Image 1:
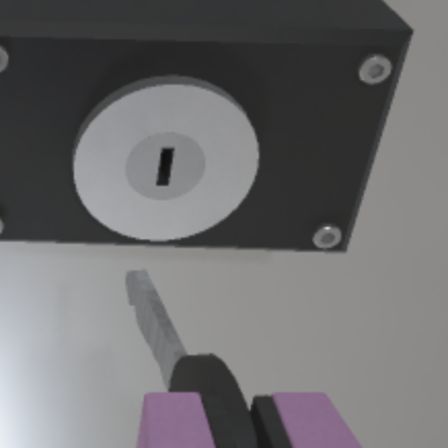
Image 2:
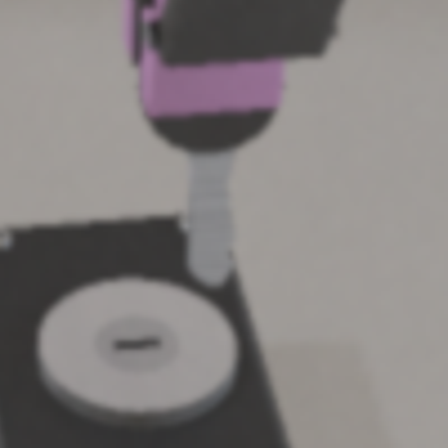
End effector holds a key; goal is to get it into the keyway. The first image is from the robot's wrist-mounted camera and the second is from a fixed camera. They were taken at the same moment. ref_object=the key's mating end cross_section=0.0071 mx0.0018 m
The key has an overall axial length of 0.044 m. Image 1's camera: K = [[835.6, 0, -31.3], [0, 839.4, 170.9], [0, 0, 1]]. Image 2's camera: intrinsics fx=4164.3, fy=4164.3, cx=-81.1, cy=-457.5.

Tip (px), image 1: [131, 276]
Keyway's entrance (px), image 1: [165, 166]
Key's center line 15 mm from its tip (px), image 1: [162, 343]
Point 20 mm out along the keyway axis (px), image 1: [185, 239]
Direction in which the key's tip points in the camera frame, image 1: [-0.12, -0.51, 0.85]
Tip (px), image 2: [213, 281]
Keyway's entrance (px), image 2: [137, 344]
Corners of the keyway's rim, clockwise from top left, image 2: [112, 341], [159, 338], [162, 347], [114, 351]
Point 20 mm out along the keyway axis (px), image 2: [141, 242]
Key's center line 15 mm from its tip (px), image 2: [212, 193]
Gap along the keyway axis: 1.66 cm
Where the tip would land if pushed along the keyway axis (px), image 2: [208, 366]
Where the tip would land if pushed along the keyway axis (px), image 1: [120, 214]
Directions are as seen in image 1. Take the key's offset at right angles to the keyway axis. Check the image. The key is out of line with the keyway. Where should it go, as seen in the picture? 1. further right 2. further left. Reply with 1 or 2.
1
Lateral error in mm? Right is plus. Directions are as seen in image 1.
-8.9 mm
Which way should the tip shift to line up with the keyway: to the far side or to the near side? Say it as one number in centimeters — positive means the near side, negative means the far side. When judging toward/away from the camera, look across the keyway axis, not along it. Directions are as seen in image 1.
0.75
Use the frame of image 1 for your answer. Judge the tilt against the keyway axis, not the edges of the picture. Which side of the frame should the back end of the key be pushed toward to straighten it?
Left
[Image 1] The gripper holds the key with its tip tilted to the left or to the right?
The tip is tilted to the left.
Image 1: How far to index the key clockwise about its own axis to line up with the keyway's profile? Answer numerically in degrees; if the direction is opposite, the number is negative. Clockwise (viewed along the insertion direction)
0
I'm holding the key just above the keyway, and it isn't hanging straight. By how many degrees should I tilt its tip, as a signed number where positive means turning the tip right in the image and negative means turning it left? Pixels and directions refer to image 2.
-3°
